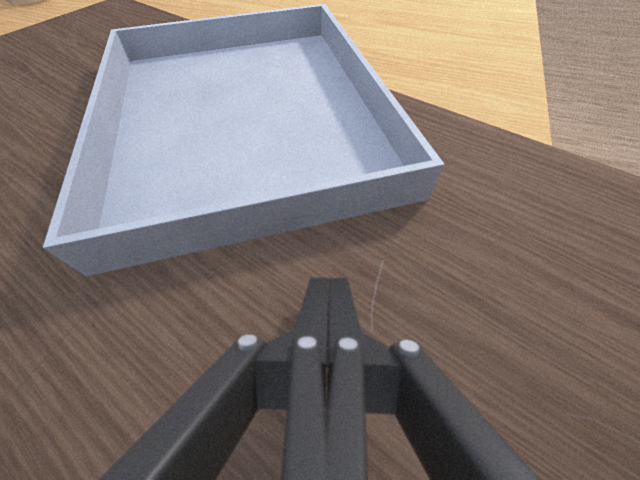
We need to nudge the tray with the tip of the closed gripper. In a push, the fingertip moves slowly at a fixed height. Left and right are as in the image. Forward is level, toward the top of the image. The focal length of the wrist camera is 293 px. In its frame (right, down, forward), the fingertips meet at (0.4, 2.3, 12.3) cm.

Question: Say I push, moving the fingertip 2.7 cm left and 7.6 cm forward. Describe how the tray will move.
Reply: It slides along with almost no turn.

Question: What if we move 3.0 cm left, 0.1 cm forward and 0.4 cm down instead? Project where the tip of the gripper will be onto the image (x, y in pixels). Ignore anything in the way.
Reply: (259, 295)
